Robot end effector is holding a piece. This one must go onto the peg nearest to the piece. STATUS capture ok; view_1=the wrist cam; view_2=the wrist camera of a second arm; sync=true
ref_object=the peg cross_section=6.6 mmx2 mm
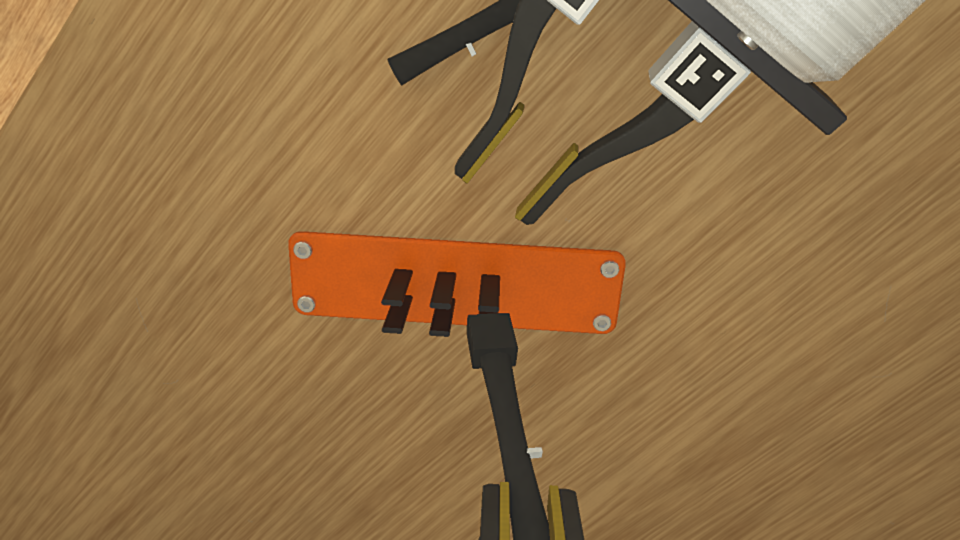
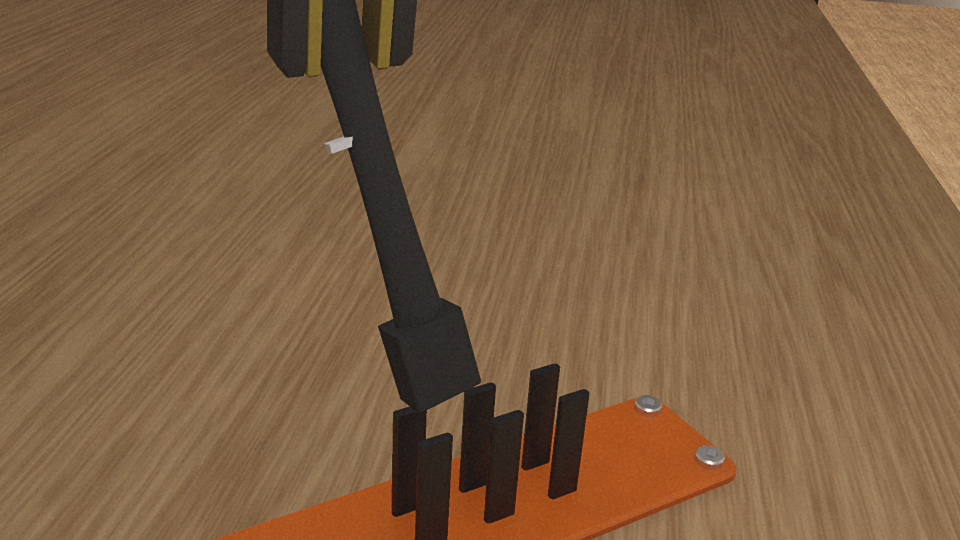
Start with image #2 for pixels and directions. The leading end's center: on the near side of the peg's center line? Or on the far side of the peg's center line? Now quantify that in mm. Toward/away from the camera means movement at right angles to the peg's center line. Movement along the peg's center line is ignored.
1.1 mm to the near side

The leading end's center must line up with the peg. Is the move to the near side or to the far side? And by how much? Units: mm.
1.1 mm to the far side

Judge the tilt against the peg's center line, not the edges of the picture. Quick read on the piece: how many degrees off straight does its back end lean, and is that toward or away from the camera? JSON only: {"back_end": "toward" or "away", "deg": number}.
{"back_end": "away", "deg": 8}

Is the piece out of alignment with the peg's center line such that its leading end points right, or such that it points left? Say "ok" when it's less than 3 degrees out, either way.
right

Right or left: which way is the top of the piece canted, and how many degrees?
Left, 17 degrees
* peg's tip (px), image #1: (488, 309)
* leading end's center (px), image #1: (487, 322)
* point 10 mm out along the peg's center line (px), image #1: (487, 324)
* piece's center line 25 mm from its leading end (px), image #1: (501, 388)
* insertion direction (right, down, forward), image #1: [0.04, -0.40, 0.91]
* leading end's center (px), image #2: (441, 391)
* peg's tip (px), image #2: (435, 440)
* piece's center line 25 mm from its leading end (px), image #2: (401, 256)
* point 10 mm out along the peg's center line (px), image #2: (437, 393)
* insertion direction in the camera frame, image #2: [-0.05, 0.88, 0.47]
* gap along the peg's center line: 11.1 mm
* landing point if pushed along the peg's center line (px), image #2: (438, 444)
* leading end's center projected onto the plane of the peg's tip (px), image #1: (488, 305)
